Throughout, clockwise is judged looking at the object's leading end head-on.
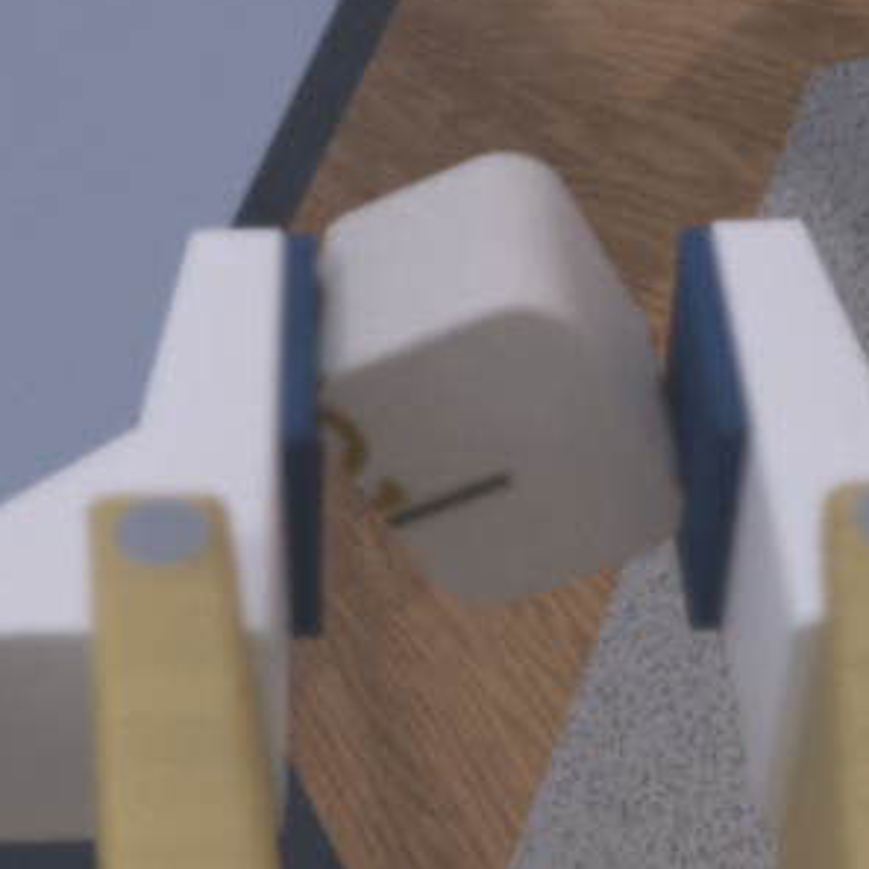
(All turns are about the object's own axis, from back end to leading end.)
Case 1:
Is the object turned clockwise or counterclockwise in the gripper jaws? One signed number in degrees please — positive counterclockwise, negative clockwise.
-27

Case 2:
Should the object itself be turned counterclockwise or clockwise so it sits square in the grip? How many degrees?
counterclockwise, 27°
